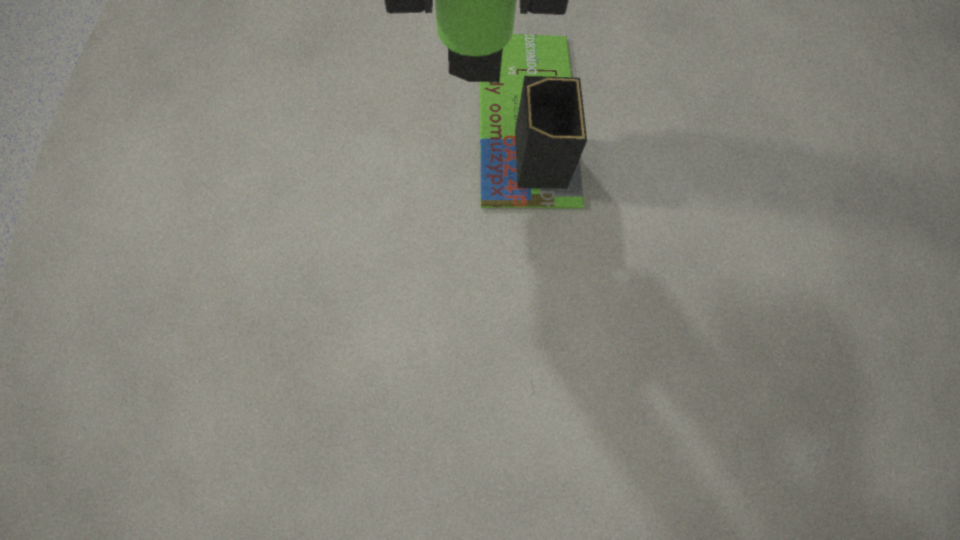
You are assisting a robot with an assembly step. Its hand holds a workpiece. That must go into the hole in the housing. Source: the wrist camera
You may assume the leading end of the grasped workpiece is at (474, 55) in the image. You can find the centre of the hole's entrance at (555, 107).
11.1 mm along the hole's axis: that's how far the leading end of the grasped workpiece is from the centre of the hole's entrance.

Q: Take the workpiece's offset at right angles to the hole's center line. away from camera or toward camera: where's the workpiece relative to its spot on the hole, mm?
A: away from camera, 5.5 mm
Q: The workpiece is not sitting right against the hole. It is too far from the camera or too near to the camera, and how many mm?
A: Too far from the camera, by 5.5 mm.
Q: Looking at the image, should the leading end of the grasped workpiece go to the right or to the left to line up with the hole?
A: right
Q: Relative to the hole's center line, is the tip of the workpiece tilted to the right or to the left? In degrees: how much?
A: 0°
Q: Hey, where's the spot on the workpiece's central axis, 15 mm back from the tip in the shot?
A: (475, 18)
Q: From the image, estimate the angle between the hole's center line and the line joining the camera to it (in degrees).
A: 34
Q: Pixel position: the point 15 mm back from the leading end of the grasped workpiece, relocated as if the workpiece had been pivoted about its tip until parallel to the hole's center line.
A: (475, 18)
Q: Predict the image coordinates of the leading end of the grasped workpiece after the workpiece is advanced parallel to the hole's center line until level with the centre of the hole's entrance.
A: (473, 79)
